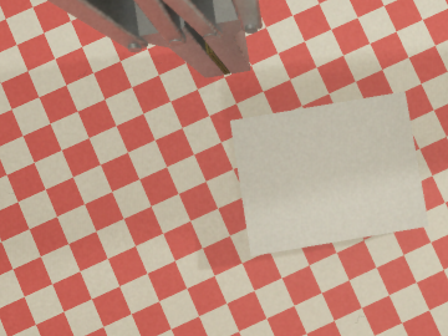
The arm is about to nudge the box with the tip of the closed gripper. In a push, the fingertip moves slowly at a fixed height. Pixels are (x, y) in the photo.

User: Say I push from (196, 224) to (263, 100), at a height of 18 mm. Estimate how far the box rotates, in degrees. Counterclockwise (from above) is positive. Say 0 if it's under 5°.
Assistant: -29
